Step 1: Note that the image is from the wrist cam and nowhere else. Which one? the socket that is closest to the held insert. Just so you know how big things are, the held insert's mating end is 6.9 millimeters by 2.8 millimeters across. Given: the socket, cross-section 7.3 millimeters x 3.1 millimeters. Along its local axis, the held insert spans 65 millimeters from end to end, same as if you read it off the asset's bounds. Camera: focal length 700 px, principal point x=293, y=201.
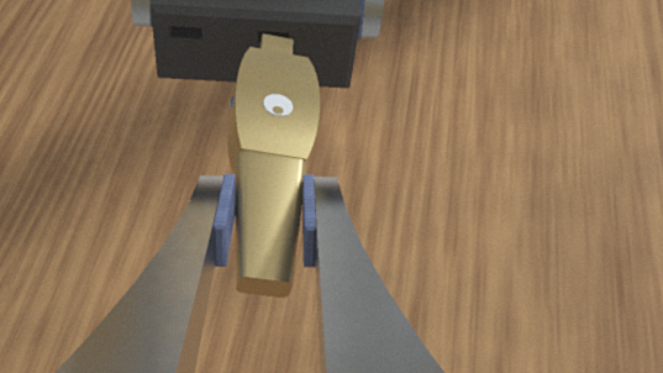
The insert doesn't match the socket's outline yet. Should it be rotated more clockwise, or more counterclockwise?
It should be rotated more counterclockwise.

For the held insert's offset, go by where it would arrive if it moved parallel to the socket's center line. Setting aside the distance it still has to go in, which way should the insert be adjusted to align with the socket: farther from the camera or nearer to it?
Farther

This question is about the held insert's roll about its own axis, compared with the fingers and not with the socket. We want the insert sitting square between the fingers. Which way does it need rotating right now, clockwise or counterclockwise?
It needs rotating counterclockwise, by 12°.

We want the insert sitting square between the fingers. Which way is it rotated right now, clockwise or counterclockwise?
Right now it's rotated clockwise, by 12°.

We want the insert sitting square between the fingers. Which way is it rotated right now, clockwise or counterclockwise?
Right now it's rotated clockwise, by 12°.

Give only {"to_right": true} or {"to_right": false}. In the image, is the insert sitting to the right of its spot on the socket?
{"to_right": true}

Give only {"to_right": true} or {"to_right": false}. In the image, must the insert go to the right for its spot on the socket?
{"to_right": false}

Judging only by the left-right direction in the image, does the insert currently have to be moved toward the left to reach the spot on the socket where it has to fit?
Yes

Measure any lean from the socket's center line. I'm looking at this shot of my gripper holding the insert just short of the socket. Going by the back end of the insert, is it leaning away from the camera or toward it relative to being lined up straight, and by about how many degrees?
Away from the camera, 3°
